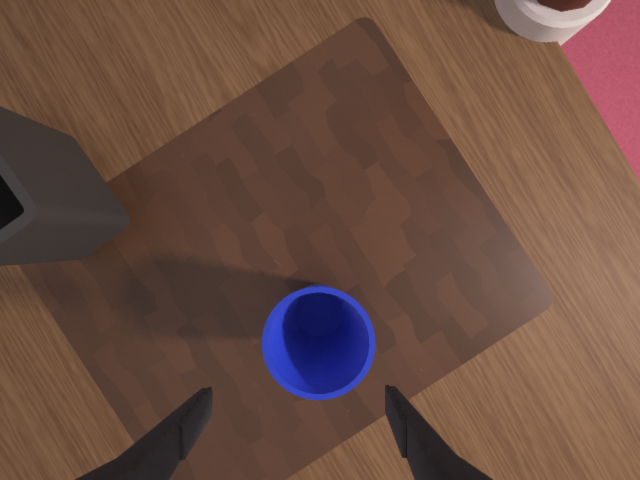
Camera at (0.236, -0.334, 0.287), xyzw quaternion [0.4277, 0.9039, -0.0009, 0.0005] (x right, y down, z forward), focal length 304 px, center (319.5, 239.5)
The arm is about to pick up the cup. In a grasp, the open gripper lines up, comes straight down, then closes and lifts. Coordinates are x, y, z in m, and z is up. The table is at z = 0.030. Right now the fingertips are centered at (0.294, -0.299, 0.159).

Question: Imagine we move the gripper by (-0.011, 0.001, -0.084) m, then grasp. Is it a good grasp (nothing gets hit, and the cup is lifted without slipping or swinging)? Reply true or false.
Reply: true

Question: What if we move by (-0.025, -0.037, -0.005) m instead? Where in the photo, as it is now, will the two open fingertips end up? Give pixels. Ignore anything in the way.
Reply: (188, 297) and (353, 295)

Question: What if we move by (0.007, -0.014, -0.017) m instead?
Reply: (193, 376) and (345, 374)
